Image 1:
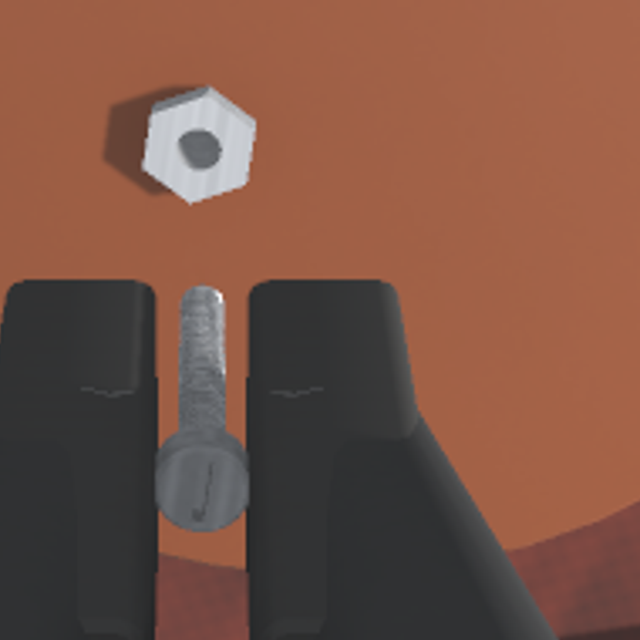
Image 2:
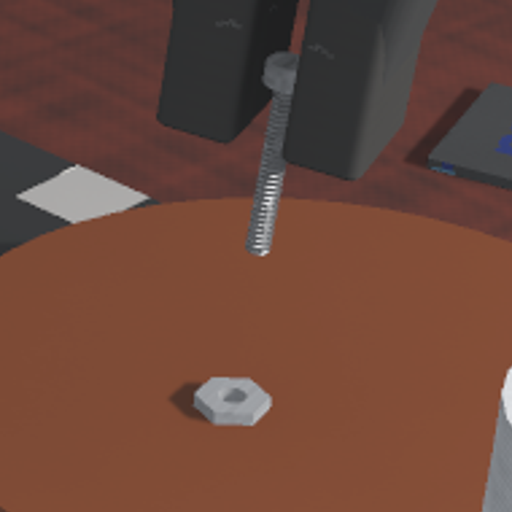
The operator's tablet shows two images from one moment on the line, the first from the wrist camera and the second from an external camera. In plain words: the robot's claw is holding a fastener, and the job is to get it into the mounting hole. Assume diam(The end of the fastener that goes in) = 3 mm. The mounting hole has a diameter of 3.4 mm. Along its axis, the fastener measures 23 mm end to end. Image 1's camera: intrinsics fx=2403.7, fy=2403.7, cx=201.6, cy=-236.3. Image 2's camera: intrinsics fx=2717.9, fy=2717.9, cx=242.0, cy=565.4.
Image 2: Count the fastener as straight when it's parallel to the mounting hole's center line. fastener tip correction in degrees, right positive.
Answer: 4.4

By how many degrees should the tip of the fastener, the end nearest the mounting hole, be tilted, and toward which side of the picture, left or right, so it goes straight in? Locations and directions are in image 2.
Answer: 4.4° to the right

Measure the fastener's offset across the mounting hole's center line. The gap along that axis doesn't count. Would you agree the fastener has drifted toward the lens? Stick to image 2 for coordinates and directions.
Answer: Yes

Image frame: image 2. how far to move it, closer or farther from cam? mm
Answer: farther, 1.5 mm

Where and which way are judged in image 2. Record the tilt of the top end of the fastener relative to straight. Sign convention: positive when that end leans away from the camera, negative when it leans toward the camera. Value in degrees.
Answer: 1.6°

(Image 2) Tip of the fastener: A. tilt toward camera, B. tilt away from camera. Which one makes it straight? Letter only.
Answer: B

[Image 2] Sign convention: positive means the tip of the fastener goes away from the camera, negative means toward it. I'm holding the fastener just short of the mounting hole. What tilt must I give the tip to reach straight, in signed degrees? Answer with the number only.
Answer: 1.6

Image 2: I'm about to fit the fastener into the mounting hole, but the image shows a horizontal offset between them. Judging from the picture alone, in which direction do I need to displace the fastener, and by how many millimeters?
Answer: Left, 1.2 mm.
